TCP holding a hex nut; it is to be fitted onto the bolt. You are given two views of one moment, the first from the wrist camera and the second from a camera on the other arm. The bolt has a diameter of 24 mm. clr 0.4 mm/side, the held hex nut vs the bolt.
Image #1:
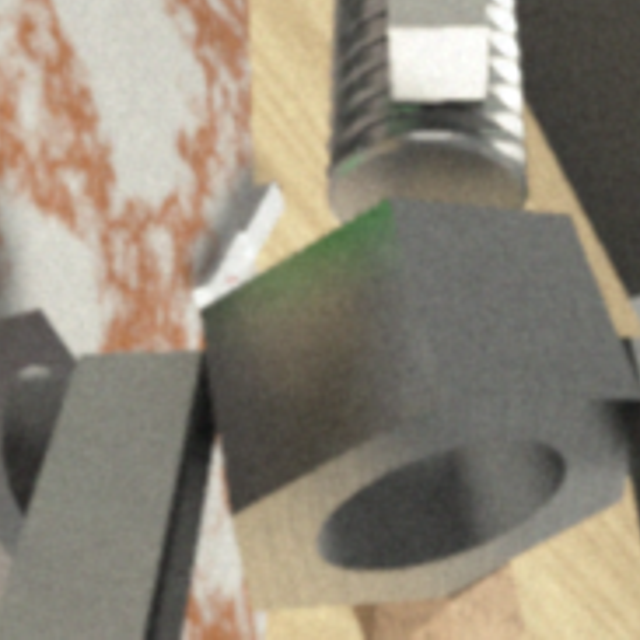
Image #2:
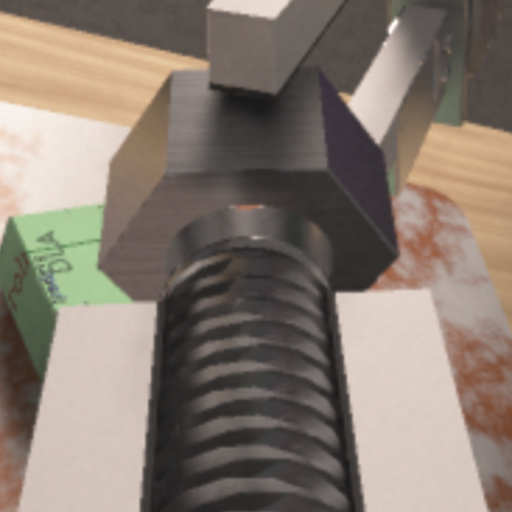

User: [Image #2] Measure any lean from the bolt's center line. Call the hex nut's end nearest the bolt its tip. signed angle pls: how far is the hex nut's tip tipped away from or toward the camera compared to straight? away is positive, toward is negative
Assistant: +14°
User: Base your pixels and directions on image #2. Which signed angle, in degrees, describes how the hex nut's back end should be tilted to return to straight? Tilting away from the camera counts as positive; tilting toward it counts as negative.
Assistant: +14°
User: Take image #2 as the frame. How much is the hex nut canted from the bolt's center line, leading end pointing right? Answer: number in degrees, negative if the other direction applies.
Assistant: -1
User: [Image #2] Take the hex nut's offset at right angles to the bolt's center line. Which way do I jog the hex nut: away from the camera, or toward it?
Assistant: toward
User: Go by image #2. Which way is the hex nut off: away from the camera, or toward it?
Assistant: away
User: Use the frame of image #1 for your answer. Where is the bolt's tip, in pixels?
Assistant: [427, 201]
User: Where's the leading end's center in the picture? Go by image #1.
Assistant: [392, 314]
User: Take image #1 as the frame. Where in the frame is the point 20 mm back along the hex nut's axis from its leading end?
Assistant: [442, 504]
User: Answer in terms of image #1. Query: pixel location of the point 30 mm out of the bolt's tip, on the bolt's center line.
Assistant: [434, 473]
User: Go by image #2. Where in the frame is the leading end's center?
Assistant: [249, 263]
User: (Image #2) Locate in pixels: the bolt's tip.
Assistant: [246, 306]
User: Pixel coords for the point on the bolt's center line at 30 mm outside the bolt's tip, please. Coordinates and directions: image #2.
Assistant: [242, 174]
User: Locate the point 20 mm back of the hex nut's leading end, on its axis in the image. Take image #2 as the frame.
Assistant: [247, 158]
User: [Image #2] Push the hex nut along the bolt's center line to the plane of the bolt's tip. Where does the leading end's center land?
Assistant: [251, 331]
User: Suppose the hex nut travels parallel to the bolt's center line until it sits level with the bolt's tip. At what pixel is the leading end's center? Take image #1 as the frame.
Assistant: [392, 199]
